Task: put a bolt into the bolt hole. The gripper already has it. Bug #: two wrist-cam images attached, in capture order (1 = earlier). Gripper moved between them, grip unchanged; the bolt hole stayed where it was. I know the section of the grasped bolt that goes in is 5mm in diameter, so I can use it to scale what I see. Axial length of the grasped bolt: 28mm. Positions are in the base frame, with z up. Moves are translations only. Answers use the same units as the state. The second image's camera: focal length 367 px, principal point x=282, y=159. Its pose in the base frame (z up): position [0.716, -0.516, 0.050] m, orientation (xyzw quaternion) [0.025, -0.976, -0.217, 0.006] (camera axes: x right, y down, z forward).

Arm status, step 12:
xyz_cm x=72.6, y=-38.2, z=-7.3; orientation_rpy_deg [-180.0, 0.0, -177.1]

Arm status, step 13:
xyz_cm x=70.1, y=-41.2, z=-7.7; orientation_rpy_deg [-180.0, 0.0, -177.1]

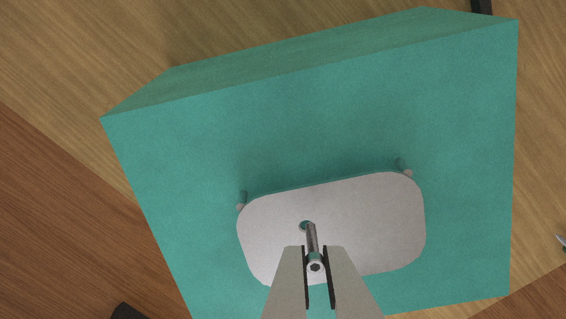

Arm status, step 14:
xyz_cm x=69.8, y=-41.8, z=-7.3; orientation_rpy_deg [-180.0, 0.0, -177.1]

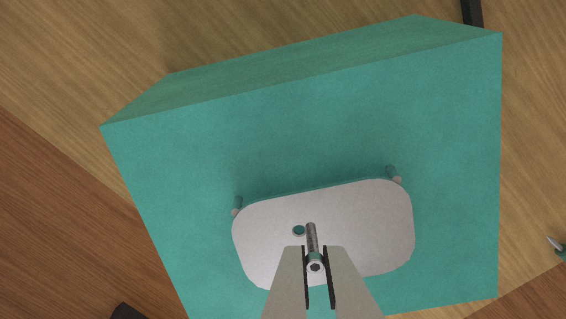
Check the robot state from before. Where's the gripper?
x=69.8, y=-41.8, z=-7.3

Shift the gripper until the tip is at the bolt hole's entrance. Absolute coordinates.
x=70.2, y=-40.4, z=-8.8

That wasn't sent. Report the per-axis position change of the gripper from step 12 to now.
x=-2.8, y=-3.6, z=0.0

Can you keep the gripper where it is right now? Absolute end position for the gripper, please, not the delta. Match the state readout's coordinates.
x=69.8, y=-41.8, z=-7.3
